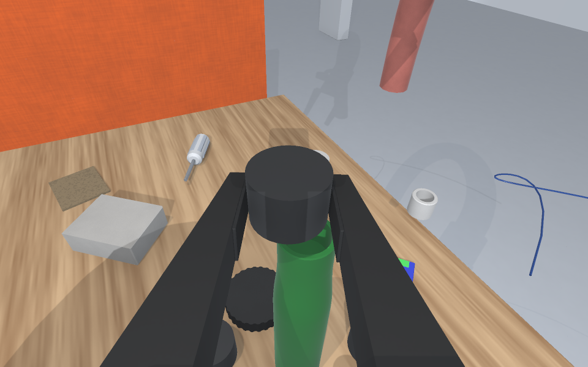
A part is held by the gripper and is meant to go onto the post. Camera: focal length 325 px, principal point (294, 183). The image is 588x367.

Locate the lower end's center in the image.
(288, 213)

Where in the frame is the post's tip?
(307, 234)

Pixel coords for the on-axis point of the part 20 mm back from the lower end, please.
(289, 177)

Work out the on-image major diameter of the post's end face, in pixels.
59 px

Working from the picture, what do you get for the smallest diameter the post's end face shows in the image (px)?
45 px

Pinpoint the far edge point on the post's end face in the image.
(307, 213)

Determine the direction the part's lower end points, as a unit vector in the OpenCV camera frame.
[-0.02, 0.76, 0.65]

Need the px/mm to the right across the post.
2.2

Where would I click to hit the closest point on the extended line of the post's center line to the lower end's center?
(309, 213)

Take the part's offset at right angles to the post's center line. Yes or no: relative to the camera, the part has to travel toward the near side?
No

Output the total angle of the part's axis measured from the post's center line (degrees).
0 degrees
